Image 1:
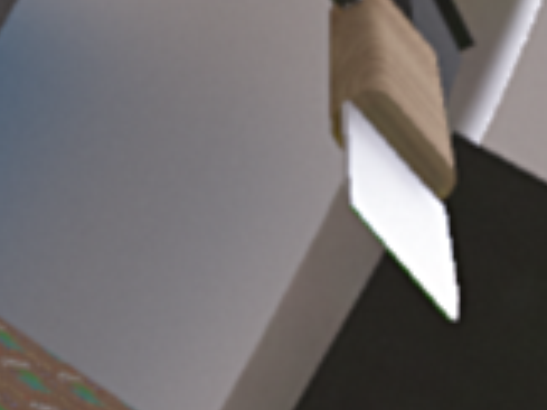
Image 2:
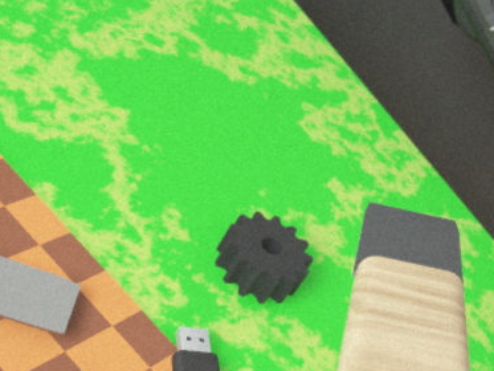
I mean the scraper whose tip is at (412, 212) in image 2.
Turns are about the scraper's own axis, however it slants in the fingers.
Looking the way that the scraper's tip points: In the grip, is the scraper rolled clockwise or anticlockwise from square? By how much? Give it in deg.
13° clockwise
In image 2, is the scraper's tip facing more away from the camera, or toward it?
Away
